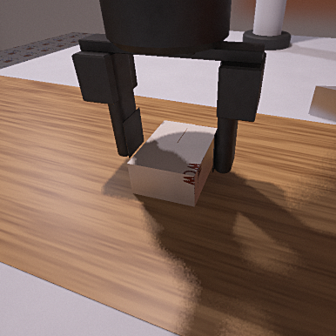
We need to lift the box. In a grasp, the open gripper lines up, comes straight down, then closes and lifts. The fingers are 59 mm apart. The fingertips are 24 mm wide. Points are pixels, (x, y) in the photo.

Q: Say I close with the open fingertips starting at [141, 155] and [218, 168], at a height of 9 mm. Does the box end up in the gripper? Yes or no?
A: Yes
